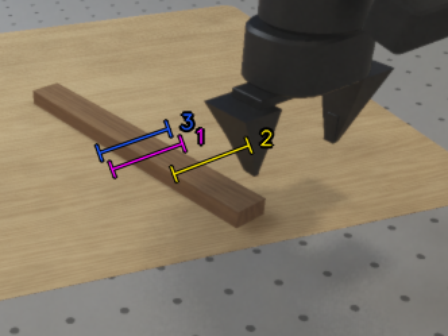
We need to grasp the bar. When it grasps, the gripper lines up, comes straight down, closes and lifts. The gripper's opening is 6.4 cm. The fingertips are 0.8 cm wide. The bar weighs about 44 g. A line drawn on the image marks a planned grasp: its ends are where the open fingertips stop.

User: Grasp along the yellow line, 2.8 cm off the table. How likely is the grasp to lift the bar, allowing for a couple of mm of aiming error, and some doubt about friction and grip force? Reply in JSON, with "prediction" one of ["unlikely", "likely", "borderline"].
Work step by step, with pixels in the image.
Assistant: Open fingertips: (174, 174) and (248, 145)
Way in: clear.
Between the pads: nothing. They close 1.6 cm short of it.
Answer: {"prediction": "unlikely"}
